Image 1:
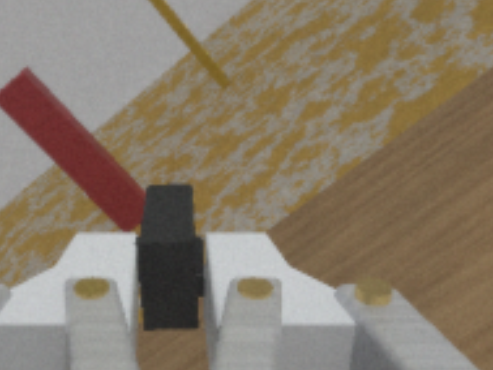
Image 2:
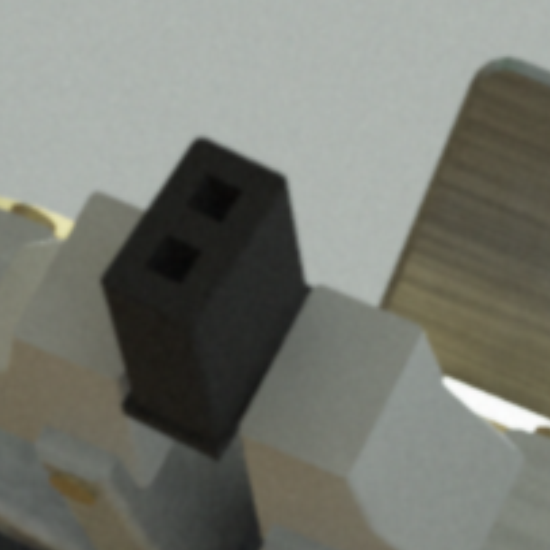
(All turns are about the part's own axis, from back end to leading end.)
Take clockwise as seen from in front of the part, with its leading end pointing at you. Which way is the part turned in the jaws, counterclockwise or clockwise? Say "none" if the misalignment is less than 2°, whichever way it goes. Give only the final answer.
Clockwise
